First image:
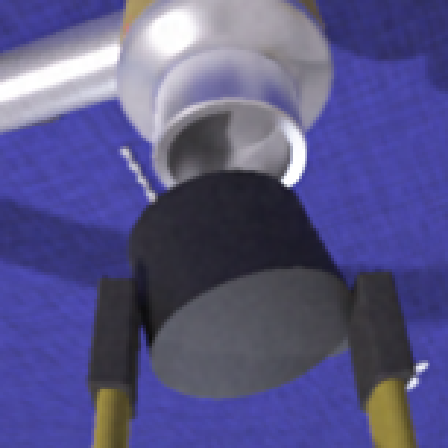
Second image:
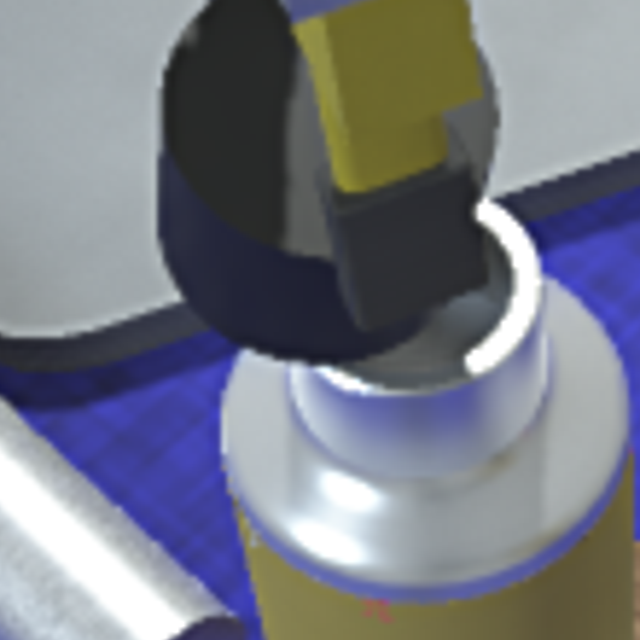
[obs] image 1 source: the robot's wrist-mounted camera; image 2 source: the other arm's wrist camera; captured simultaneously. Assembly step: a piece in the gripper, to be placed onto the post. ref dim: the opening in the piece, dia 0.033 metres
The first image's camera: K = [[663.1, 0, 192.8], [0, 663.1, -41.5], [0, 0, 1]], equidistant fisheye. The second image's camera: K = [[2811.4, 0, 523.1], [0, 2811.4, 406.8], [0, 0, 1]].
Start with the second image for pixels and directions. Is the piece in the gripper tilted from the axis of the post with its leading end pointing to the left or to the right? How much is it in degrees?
8° left

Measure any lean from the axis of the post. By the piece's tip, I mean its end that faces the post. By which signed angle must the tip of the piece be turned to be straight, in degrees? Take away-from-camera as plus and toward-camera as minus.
-11°
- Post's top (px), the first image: [230, 160]
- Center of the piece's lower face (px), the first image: [217, 239]
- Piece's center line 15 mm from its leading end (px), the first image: [237, 292]
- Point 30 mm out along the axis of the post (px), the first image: [237, 275]
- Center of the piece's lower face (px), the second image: [315, 224]
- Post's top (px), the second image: [409, 284]
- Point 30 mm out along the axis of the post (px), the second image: [389, 123]
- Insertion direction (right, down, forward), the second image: [0.04, 0.56, 0.83]
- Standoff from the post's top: 0.0134 m
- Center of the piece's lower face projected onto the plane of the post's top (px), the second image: [326, 292]
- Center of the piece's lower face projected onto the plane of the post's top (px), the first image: [215, 192]

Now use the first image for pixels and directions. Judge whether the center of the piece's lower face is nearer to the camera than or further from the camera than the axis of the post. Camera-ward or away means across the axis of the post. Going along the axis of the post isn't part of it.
Further

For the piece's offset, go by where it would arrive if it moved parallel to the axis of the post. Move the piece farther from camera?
No
